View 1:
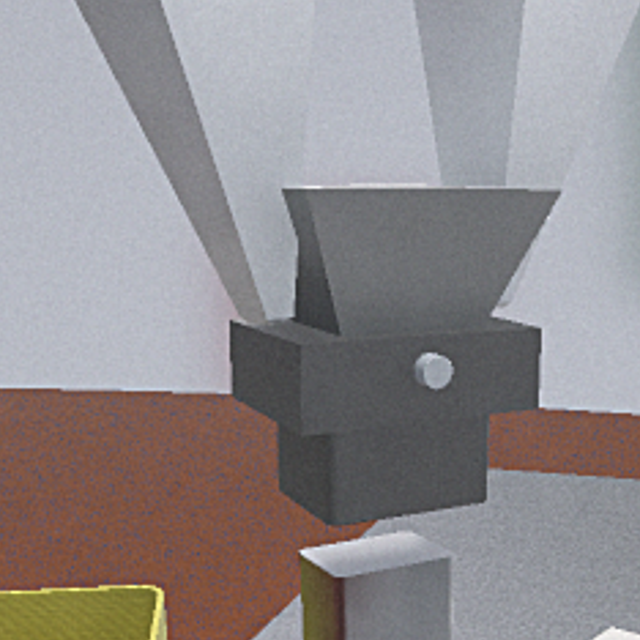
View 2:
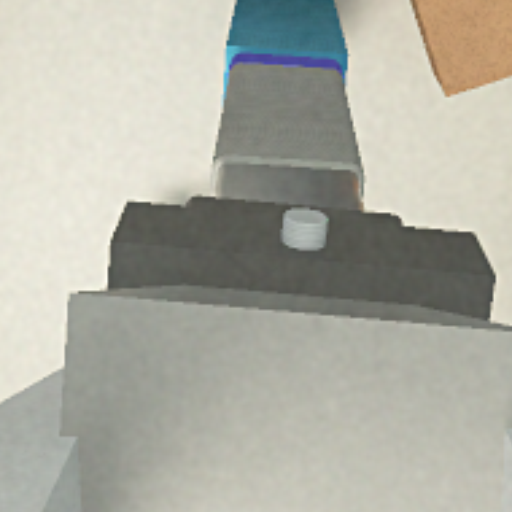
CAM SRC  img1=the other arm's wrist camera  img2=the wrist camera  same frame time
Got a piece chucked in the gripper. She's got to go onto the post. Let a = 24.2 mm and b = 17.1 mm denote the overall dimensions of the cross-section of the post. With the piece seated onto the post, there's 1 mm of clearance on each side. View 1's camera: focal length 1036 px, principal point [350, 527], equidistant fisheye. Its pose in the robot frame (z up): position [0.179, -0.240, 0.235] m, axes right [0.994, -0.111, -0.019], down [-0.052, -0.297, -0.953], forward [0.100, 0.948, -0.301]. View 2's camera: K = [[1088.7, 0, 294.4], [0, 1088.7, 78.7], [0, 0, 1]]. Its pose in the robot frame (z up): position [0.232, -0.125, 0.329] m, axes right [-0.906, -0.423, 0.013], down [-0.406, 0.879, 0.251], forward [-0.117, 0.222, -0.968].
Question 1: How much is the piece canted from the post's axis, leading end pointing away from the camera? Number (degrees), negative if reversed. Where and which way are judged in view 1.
2
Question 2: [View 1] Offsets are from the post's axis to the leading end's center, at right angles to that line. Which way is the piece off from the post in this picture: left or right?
right
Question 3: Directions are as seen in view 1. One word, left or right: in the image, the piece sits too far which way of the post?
right
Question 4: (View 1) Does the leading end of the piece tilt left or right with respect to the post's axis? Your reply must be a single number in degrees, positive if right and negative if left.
-1
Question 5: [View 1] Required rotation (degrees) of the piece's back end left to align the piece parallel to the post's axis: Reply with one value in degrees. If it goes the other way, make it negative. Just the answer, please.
1
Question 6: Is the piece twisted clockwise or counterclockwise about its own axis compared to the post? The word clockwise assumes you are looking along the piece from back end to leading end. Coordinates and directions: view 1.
Clockwise
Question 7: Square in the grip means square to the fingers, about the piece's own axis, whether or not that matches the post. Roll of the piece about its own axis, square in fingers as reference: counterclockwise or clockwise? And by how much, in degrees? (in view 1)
Clockwise, 7 degrees
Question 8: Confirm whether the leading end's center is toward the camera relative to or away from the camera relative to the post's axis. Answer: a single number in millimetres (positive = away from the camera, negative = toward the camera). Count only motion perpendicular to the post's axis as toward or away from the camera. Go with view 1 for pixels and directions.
-2
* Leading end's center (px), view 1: [381, 495]
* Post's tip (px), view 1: [375, 552]
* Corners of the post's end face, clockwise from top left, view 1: [296, 550], [409, 530], [456, 555], [337, 578]
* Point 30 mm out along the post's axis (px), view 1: [373, 390]
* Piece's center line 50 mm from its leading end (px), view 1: [381, 211]
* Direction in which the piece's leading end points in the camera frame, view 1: [0.00, 0.94, 0.33]
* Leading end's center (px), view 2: [287, 282]
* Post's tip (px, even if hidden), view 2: [285, 263]
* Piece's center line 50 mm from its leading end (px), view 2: [292, 485]
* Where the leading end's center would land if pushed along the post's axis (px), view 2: [286, 250]
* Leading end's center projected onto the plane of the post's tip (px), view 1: [381, 556]
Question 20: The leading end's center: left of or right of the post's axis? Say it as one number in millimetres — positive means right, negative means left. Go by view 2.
0
